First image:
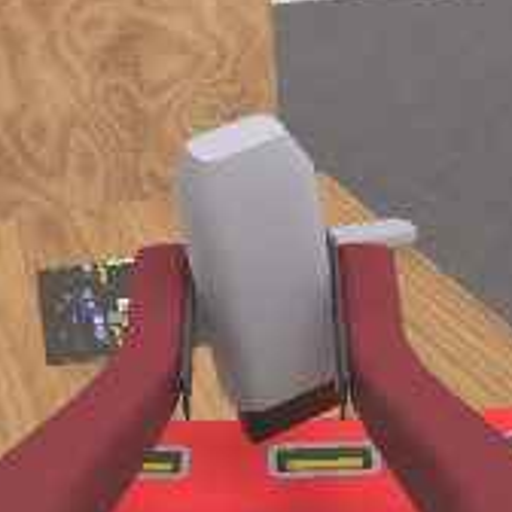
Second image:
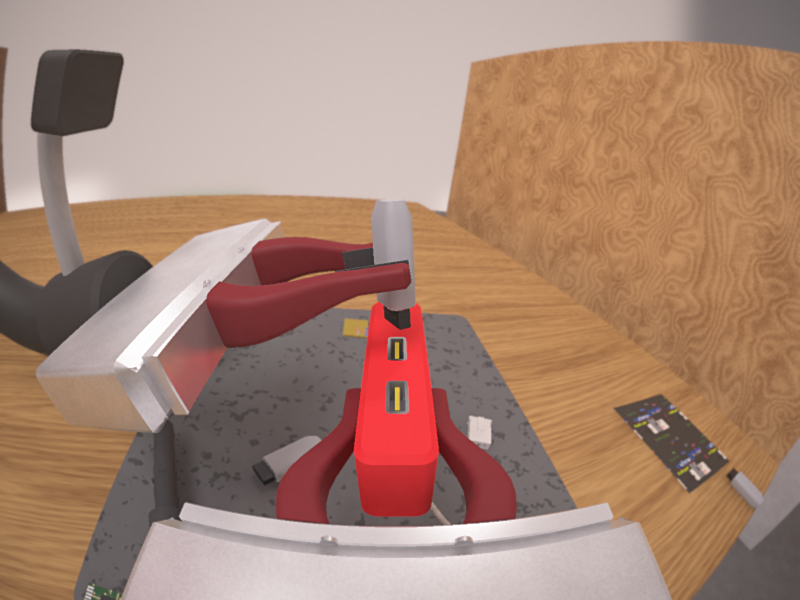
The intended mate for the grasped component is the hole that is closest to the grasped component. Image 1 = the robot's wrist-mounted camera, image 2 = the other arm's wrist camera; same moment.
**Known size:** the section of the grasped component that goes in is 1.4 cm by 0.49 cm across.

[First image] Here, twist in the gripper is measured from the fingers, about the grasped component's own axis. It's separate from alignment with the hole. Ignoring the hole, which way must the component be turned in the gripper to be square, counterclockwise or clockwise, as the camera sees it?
It must be turned clockwise in the gripper.

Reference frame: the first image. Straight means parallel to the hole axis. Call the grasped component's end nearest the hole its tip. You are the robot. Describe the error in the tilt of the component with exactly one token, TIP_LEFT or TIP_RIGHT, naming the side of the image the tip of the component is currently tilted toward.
TIP_RIGHT

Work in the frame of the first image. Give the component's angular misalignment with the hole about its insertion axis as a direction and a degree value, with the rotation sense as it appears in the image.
anticlockwise 26.8 deg

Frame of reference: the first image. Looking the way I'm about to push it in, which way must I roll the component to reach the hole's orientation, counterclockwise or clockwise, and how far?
Clockwise, 26.8°.

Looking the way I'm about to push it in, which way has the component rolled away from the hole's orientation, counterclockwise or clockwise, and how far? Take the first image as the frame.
Counterclockwise, 26.8°.

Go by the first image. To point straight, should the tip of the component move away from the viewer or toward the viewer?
toward

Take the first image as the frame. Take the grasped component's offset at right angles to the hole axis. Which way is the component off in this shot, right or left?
It's off to the left.
